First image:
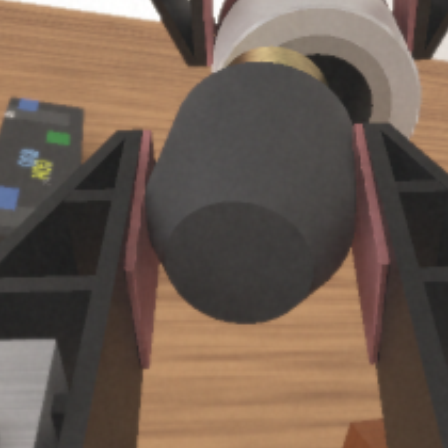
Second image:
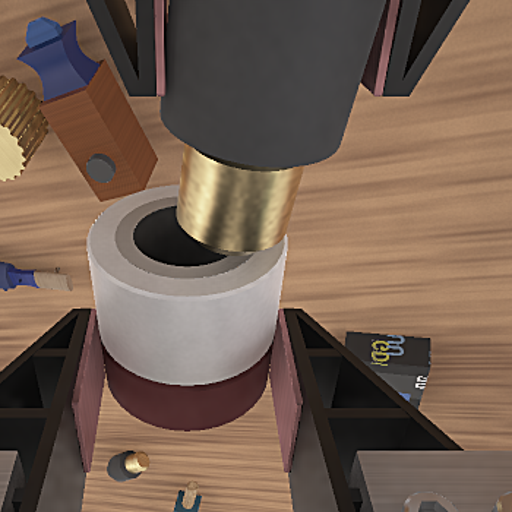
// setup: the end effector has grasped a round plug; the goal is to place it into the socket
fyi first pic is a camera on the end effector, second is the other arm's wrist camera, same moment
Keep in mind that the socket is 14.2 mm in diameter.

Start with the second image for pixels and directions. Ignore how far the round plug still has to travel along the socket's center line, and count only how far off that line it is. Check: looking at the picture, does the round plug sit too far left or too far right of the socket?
Too far right
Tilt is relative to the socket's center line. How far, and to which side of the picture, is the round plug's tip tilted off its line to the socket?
7° to the left
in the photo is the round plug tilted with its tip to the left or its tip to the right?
left
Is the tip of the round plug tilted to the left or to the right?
The tip is tilted to the left.
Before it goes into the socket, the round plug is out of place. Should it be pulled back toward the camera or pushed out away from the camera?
Pushed out
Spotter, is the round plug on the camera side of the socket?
Yes
